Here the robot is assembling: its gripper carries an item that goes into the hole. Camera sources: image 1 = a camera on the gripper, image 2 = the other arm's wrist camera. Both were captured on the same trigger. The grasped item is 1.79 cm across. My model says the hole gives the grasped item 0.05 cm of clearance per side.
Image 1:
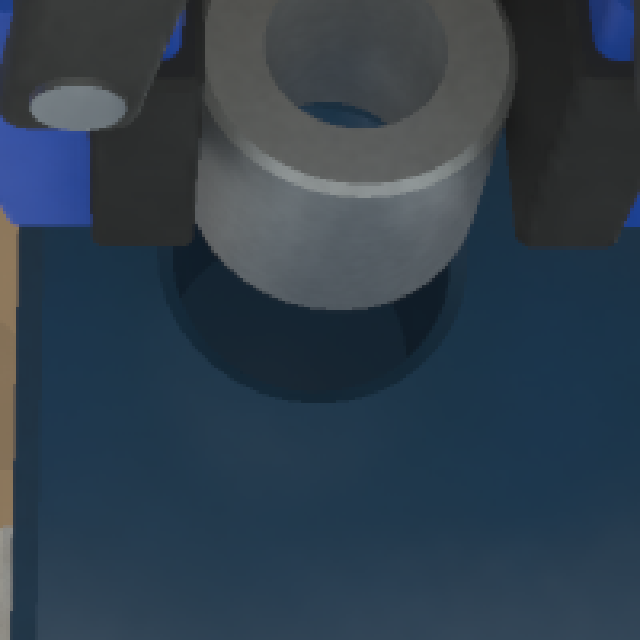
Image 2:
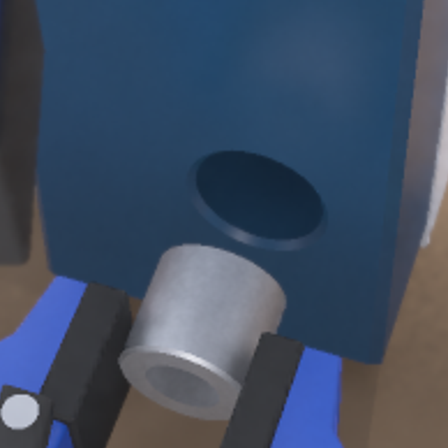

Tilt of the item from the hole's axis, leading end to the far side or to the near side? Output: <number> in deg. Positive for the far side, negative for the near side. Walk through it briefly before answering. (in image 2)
If it were straight, the item would be seen about 57° from end-on
It's seen about 63° from end-on
Its back end leans 63 - 57 = 6° to the far side, so its leading end points to the near side
Answer: -6

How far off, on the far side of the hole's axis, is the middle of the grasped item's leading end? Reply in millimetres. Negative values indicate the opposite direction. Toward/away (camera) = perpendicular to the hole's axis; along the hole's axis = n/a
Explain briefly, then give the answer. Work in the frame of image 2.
Image 2: leading end at [222, 283], hole at [256, 201]
Image 1: leading end at [331, 174], hole at [312, 250]
Let g be the gap along the axis, d the offset away from image 2's camera, and s the offset to the right in image 2
s ≈ 0.0 mm
In image 2 it looks 11.8 mm out along the axis: 0.81 g + 0.59 d = 11.8
In image 1 it looks 4.8 mm out along the axis: 0.33 g + 0.94 d - 0.03 s = 4.8
Solving: g = 14.6 mm, d = 0.0 mm
Answer: 0.0
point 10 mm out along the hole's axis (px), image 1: [324, 199]
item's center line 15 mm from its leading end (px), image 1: [354, 54]
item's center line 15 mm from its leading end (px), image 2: [184, 381]
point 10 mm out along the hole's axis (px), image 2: [233, 257]
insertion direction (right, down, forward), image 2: [0.33, -0.70, 0.64]
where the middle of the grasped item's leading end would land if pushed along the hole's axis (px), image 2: [256, 201]
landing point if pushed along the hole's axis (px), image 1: [312, 251]
